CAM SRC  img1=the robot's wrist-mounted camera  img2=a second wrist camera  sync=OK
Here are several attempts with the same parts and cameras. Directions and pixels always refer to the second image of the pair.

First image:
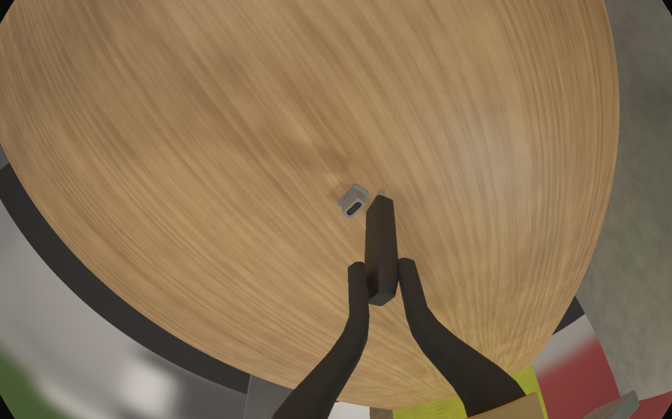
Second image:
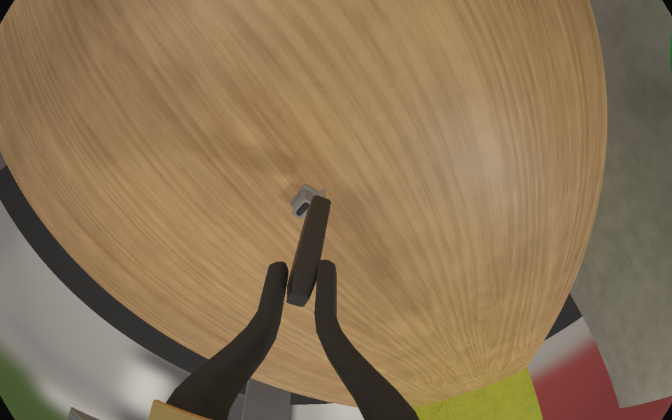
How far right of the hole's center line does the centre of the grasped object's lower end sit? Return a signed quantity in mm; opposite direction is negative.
+7

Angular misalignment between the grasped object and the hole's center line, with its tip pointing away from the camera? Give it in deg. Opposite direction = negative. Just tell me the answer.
-8

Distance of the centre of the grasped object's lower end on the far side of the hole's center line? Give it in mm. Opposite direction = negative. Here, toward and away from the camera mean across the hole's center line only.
-13

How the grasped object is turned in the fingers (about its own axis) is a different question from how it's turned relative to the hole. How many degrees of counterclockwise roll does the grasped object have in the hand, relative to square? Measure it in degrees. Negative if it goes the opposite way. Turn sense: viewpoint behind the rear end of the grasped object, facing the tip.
-26
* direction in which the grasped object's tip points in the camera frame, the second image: [0.10, -0.68, 0.73]

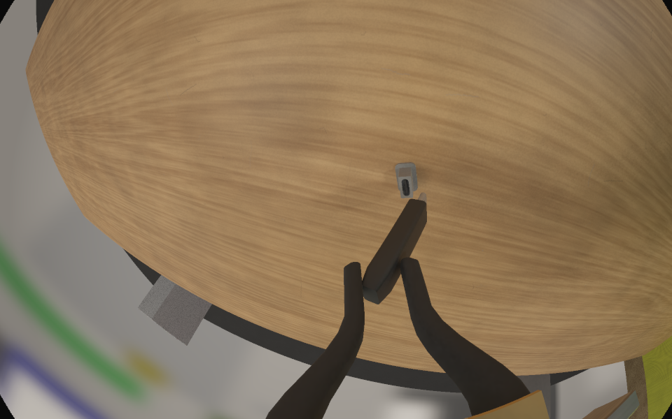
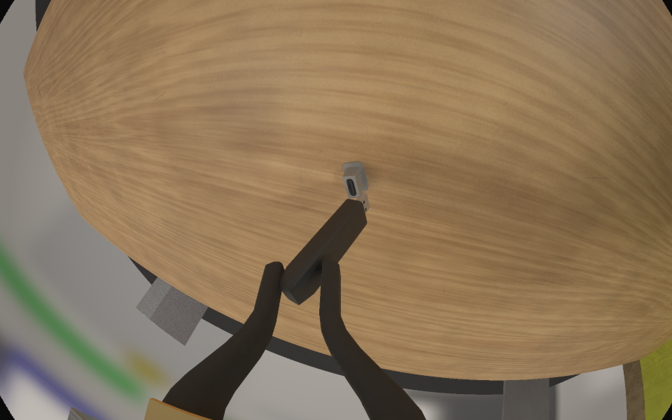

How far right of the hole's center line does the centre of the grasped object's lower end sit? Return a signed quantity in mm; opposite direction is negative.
+7

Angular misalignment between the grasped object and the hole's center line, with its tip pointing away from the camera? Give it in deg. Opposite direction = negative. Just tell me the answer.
-9

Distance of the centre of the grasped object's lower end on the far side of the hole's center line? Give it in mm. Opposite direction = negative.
-3

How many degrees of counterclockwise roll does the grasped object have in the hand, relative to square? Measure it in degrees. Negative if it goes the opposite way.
+11
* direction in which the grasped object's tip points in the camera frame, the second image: [0.54, -0.62, 0.57]

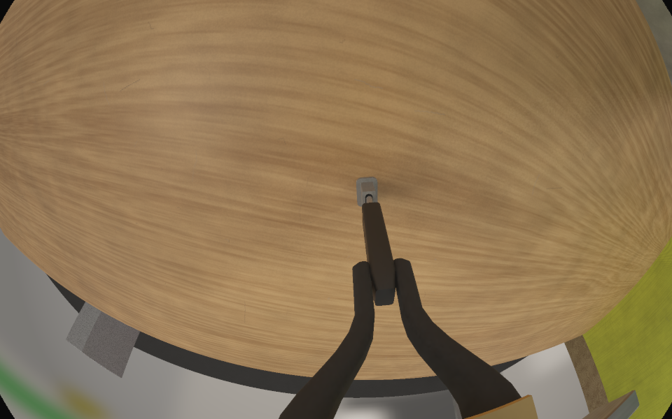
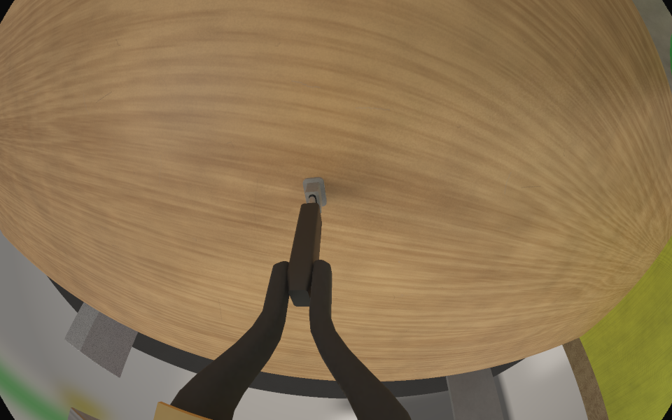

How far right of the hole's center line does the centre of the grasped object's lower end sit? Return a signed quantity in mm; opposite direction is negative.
0

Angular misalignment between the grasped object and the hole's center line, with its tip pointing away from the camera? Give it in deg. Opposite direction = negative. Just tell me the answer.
0

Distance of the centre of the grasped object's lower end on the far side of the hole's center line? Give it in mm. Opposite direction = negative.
0

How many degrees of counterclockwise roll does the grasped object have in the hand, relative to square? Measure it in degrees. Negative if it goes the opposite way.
0
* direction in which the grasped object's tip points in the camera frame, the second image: [0.00, -0.58, 0.81]

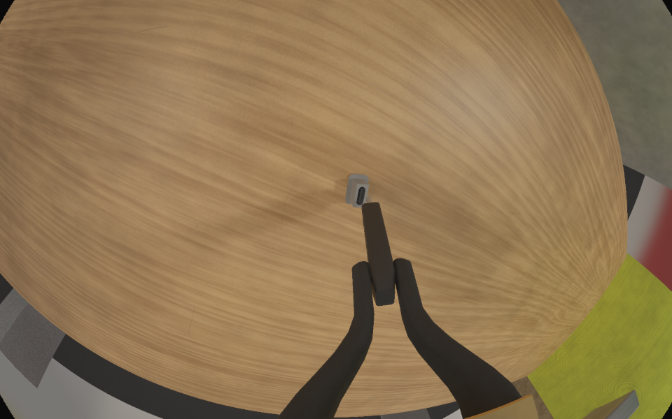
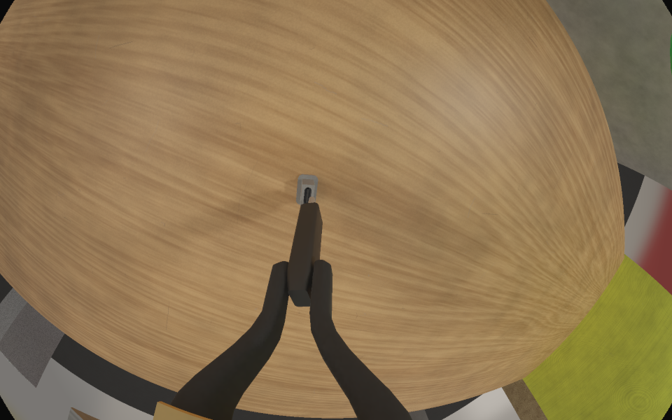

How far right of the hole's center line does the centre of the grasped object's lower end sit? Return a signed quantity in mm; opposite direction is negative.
+2

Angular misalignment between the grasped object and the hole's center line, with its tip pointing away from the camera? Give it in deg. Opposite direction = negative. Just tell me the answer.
-10

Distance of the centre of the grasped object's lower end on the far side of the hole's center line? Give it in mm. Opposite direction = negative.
+1

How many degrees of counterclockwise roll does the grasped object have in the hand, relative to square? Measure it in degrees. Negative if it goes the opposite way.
+3
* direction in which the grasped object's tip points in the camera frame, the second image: [0.00, -0.58, 0.81]

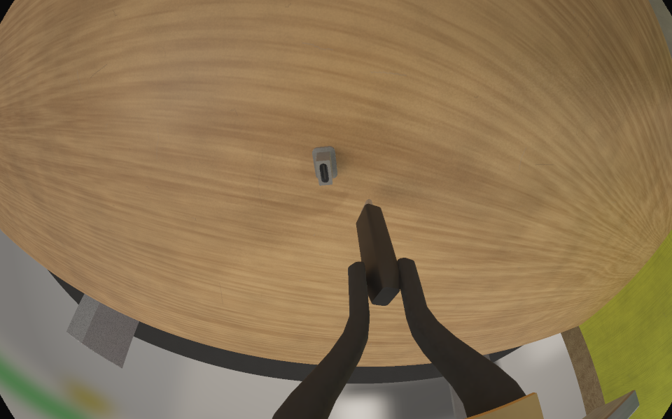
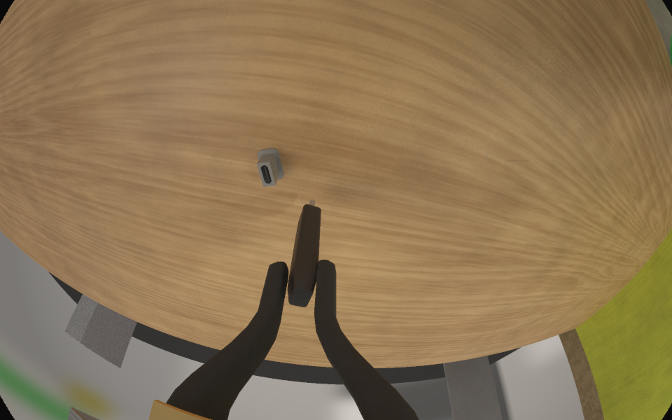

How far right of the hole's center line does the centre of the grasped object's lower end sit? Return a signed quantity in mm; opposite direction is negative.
+22

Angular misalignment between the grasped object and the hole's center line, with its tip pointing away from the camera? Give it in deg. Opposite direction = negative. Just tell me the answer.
+6

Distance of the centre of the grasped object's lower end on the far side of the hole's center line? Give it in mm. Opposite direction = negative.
+9

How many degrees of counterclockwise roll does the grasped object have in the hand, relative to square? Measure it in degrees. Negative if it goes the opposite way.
-25
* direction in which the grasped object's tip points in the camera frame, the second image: [-0.03, -0.55, 0.83]
